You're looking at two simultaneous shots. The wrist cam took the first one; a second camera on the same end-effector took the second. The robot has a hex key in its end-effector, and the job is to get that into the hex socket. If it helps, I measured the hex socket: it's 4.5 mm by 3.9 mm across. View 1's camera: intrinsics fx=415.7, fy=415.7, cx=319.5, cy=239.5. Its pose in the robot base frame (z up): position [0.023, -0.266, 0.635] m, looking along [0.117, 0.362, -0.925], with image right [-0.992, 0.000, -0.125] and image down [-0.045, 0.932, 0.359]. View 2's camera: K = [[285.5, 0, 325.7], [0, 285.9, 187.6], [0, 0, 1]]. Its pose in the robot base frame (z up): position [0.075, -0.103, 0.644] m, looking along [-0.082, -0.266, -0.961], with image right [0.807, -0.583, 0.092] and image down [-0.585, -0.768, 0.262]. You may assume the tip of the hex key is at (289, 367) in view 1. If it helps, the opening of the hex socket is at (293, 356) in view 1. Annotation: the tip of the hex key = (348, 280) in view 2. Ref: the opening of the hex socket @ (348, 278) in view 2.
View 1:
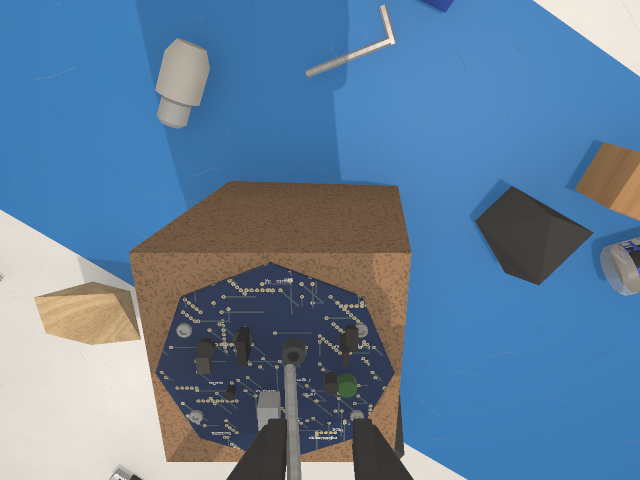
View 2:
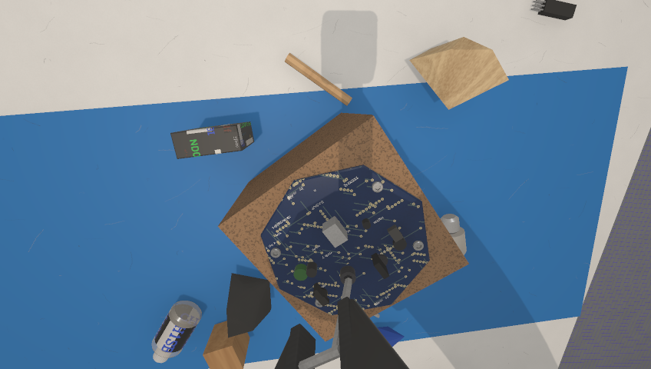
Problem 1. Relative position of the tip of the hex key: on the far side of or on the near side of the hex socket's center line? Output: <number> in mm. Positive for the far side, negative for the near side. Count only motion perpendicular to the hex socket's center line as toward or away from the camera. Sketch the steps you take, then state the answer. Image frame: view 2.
View 2: tip at (348, 280), hex socket at (348, 278)
View 1: tip at (289, 367), hex socket at (293, 356)
Let g be the gap along the axis, d the offset away from view 2's camera, and s the offset to the right in view 2
s ≈ 0.2 mm
In view 2 it looks 0.8 mm out along the axis: 0.6 g + 0.8 d = 0.8
In view 1 it looks 3.4 mm out along the axis: 0.6 g - 0.73 d - 0.32 s = 3.4
Solving: g = 3.7 mm, d = -1.7 mm
Answer: -1.7
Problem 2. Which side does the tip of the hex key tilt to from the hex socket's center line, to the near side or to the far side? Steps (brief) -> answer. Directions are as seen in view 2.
Tip at (348, 280)
30 mm back along its center line: (340, 325)
If it were straight, that would be at (353, 331)
The difference has a component of 5.5 px to the near side
At about 2.07 px/mm, that's 5.5 / 2.07 = 2.7 mm
Its back end leans asin(2.7 / 30) = 5° that way, so its tip points to the far side
Answer: Far side
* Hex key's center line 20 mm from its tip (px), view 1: (292, 421)
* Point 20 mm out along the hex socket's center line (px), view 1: (289, 399)
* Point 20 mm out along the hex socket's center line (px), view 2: (351, 308)
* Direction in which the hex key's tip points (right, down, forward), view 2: [0.18, -0.26, 0.95]
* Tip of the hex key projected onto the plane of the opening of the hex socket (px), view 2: (348, 275)
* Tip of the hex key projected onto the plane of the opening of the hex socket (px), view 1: (290, 359)
